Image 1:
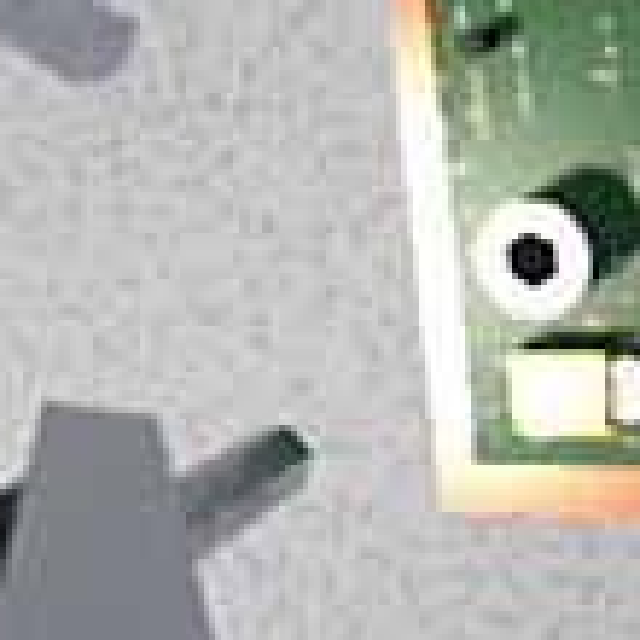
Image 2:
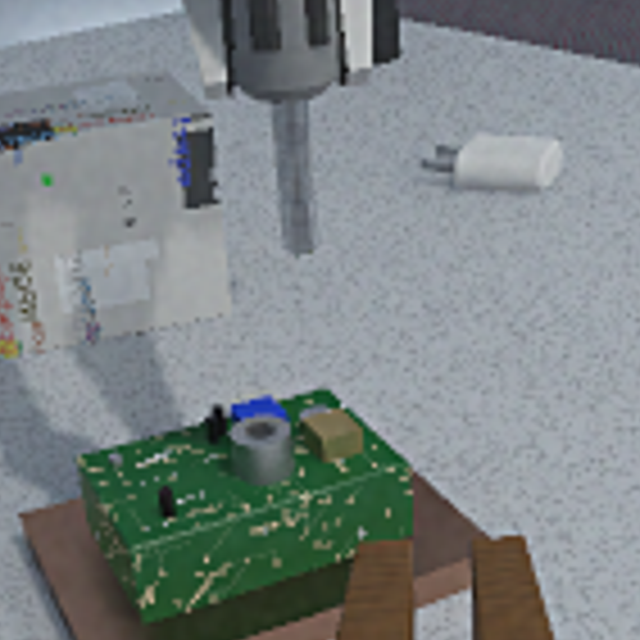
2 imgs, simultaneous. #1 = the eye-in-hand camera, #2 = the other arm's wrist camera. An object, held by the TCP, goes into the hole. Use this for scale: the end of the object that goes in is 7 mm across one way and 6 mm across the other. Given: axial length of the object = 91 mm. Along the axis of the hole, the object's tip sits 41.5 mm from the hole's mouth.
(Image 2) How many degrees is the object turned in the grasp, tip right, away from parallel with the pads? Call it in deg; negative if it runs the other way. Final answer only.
0.4
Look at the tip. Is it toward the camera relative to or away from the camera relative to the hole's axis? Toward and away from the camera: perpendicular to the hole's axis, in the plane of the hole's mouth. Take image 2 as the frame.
Toward
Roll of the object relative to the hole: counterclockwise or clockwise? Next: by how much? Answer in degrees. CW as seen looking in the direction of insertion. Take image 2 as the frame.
Clockwise, 19.3°
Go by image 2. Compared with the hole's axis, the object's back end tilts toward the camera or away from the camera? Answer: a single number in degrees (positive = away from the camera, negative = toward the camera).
1.2
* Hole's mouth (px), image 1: [532, 259]
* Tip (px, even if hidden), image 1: [282, 456]
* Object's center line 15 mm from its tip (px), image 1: [199, 512]
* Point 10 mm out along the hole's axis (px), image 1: [499, 281]
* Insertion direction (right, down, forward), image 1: [0.61, -0.17, 0.77]
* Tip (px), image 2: [302, 249]
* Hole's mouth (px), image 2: [260, 430]
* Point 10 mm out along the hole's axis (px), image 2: [255, 388]
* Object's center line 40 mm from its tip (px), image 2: [283, 40]
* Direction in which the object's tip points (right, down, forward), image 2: [0.07, 0.96, 0.26]
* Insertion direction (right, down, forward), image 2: [0.06, 0.96, 0.28]
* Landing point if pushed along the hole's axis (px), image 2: [318, 439]
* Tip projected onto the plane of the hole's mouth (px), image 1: [459, 338]
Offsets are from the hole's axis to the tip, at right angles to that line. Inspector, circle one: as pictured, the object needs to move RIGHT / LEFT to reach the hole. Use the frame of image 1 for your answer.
Right
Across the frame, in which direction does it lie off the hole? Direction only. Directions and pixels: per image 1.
left
